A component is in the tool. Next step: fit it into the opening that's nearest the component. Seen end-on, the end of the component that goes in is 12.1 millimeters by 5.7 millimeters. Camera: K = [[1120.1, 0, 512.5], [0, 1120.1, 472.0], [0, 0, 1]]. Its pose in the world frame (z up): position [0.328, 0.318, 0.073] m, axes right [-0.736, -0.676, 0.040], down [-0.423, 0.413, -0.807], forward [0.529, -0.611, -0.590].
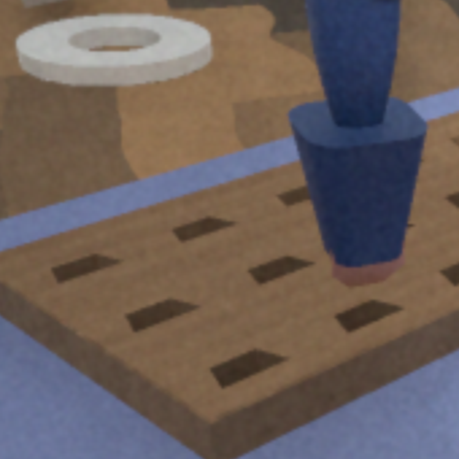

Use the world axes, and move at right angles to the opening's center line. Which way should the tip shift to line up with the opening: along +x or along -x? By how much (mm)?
0.0 mm
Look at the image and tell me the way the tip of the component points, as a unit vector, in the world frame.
[0.04, -0.03, -1.00]
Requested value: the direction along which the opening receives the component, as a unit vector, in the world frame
[0.00, 0.00, -1.00]
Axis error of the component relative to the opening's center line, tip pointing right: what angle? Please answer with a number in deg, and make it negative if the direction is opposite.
0
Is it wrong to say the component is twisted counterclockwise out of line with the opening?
Yes
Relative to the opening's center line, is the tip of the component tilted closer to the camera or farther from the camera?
Farther
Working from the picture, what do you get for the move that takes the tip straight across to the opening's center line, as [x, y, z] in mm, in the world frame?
[0.0, 0.0, 0.0]
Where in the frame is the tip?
[363, 280]
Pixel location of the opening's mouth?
[365, 313]
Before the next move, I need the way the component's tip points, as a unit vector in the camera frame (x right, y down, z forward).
[-0.05, 0.78, 0.63]
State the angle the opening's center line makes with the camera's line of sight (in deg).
62
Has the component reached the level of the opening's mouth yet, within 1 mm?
No
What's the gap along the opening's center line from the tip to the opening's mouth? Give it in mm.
6.0 mm
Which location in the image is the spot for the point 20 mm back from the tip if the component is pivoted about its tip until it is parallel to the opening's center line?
[358, 160]
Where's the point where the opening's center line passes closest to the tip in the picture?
[363, 280]
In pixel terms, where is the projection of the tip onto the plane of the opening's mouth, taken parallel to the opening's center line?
[365, 313]
